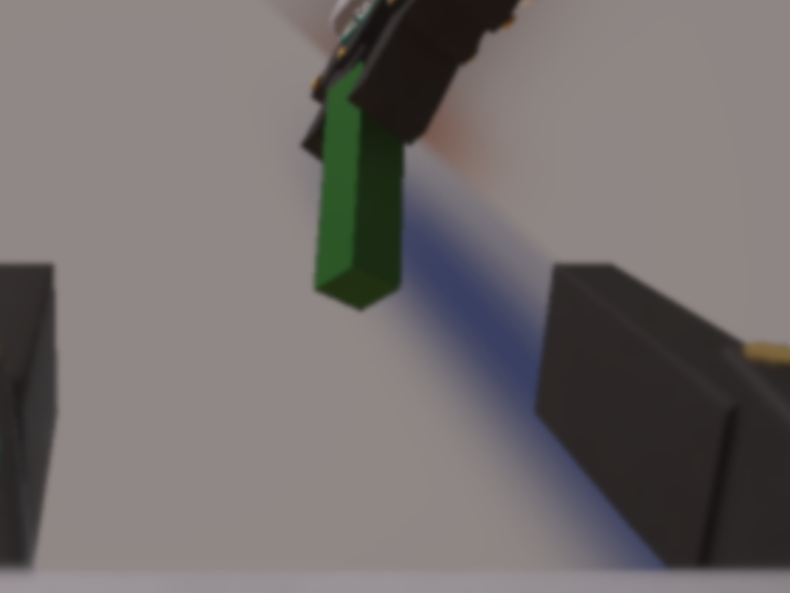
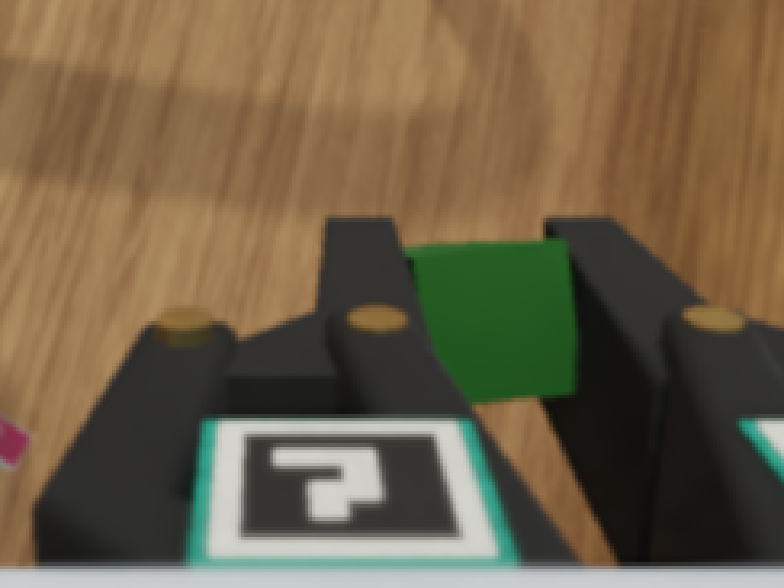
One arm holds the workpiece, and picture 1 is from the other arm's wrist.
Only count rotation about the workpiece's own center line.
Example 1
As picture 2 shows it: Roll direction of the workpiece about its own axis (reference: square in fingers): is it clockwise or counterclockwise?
counterclockwise
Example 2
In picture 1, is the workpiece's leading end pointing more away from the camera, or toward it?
toward
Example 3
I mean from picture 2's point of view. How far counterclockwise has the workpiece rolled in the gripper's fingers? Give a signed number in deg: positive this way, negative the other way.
7
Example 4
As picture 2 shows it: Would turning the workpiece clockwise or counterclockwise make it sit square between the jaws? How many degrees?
clockwise, 7°
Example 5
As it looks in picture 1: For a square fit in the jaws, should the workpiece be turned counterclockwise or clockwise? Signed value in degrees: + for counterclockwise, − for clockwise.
7
